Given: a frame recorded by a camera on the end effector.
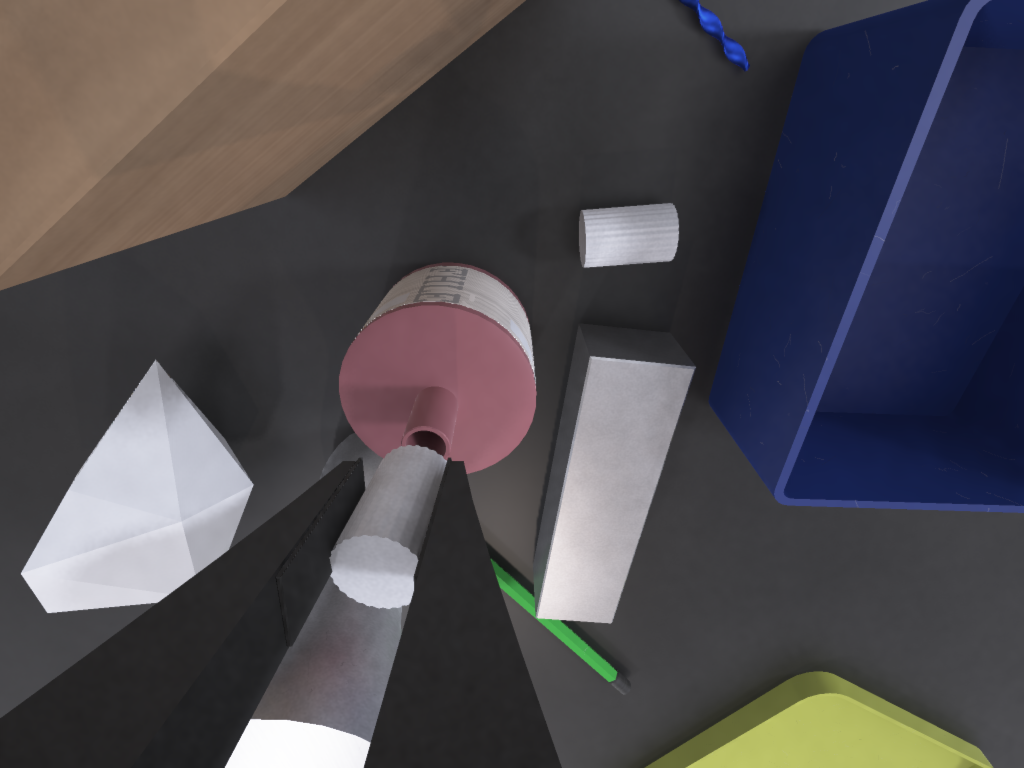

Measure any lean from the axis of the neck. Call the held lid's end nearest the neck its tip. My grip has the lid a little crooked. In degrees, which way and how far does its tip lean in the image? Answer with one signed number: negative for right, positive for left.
-5°

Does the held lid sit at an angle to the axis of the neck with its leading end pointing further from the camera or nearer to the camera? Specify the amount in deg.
Further, 2°

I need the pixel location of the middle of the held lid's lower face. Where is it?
(417, 477)

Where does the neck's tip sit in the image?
(425, 447)

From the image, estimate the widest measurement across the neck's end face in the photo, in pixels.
50 px

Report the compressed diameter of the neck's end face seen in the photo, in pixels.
40 px

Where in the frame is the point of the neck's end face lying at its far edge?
(420, 466)

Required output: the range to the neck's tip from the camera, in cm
11.1 cm

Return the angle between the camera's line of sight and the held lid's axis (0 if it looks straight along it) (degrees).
40°

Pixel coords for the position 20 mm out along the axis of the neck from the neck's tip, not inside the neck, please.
(409, 510)

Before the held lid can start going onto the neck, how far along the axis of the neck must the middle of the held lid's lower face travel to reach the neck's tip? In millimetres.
10.5 mm

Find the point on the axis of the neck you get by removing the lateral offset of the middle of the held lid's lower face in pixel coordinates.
(417, 477)

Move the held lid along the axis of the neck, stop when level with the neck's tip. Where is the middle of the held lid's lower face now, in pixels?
(425, 447)

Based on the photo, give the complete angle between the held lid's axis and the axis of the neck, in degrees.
5°
